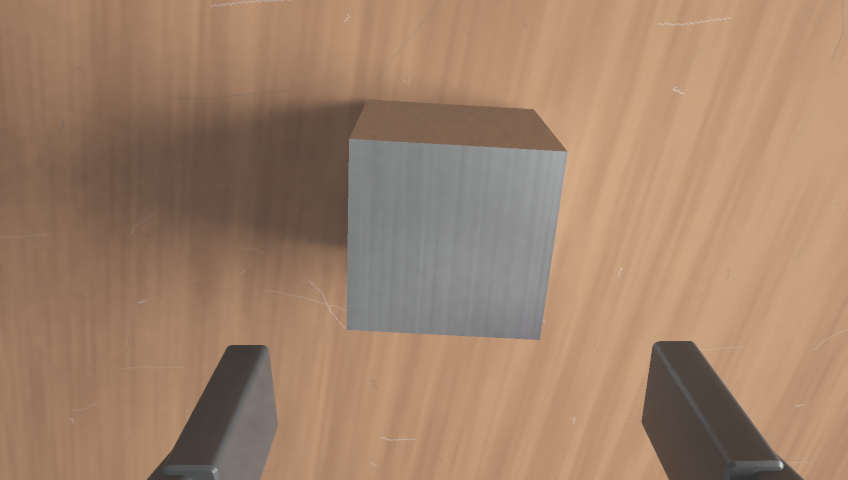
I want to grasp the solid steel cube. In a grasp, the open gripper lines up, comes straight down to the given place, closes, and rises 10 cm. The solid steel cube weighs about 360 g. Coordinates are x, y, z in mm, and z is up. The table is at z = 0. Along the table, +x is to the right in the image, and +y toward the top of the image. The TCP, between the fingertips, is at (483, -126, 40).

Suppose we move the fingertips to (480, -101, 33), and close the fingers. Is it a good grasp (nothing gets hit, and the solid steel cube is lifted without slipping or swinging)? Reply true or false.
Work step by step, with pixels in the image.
Open fingertips: (258, 245) and (637, 241)
Their height above the table: 33 mm
Way in: clear.
The fingers overlap it by 3 mm from their tips.
Width at the pads: 36 mm
Once gripped, the pads press on it head-on.
Weight: about 360 g
Center of mass: (447, 210), 1 mm horizontally from the middle of where it's gripped
The pads can hold that.
Answer: true
